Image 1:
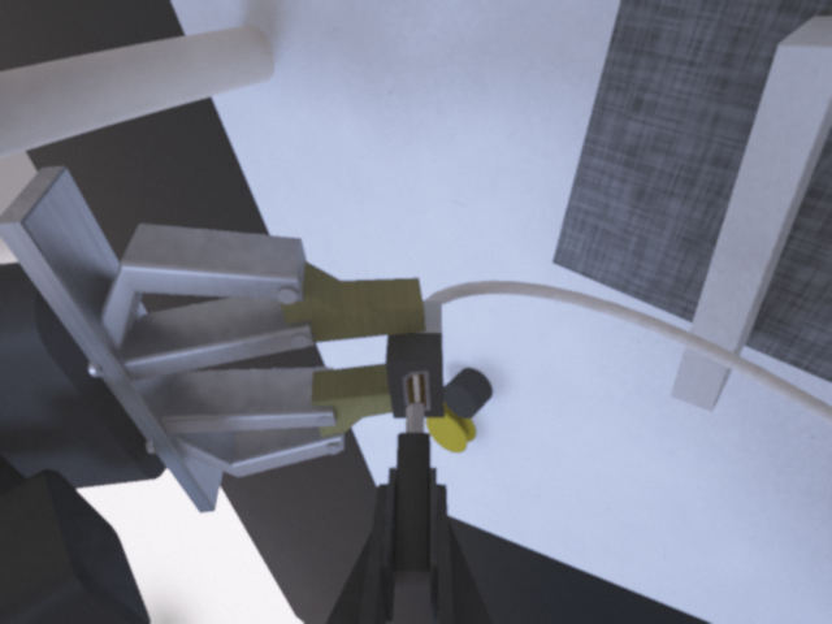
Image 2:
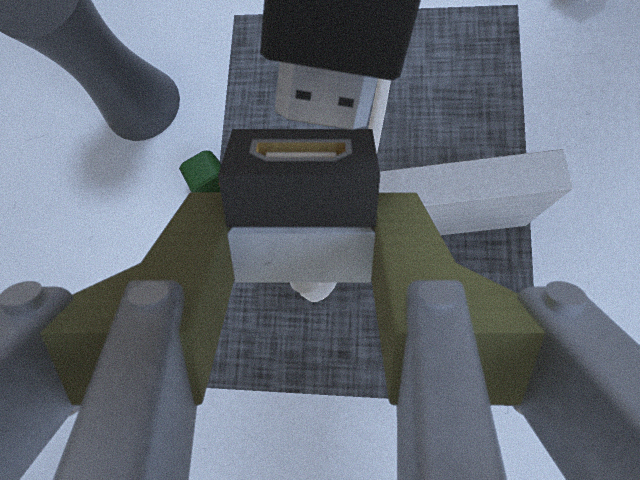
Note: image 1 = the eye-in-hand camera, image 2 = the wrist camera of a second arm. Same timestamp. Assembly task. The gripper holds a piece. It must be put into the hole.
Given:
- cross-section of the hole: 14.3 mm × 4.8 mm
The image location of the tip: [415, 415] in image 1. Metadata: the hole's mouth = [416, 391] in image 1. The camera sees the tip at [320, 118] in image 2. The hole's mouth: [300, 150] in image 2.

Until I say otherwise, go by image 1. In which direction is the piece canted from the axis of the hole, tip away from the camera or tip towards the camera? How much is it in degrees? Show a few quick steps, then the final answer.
Tip at [415, 415]
30 mm back along its center line: [413, 533]
If it were straight, that would be at [412, 525]
The difference has a component of 9.4 px away from the camera
At about 1.98 px/mm, that's 9.4 / 1.98 = 4.7 mm
Its tail end leans asin(4.7 / 30) = 9° that way, so its tip points towards the camera
Final answer: Towards, 9°

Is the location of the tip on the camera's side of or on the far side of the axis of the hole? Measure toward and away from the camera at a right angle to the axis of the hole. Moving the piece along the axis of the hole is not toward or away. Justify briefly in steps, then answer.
Image 1: tip at [415, 415], hole at [416, 391]
Image 2: tip at [320, 118], hole at [300, 150]
Let g be the gap along the axis, d the offset away from image 1's camera, and s the offset to the right in image 1
s ≈ -0.1 mm
In image 1 it looks 6.3 mm out along the axis: 0.78 g + 0.63 d = 6.3
In image 2 it looks 3.1 mm across the axis (right is positive): 0.99 d + 0.12 s = 3.1
Solving: g = 5.5 mm, d = 3.1 mm
Final answer: Far side

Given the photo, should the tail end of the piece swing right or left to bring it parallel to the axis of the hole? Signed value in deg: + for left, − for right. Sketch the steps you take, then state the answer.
Tip at [415, 415]
30 mm back along its center line: [413, 533]
If it were straight, that would be at [412, 525]
The difference has a component of 0.7 px right
At about 4.42 px/mm, that's 0.7 / 4.42 = 0.2 mm
Its tail end leans asin(0.2 / 30) = 0° that way
Final answer: 0

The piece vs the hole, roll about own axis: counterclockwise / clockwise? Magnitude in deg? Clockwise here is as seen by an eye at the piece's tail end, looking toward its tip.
Clockwise, 2°
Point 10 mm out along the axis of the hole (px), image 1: [415, 422]
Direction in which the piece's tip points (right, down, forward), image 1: [0.02, -0.80, 0.60]
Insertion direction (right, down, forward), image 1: [0.02, -0.70, 0.72]
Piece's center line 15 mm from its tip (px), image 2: [338, 15]
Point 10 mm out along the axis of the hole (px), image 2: [298, 89]
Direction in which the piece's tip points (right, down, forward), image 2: [-0.16, 0.76, 0.63]
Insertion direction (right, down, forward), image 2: [0.00, 0.78, 0.63]
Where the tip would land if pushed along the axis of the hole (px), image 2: [320, 150]
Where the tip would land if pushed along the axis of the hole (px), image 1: [416, 398]
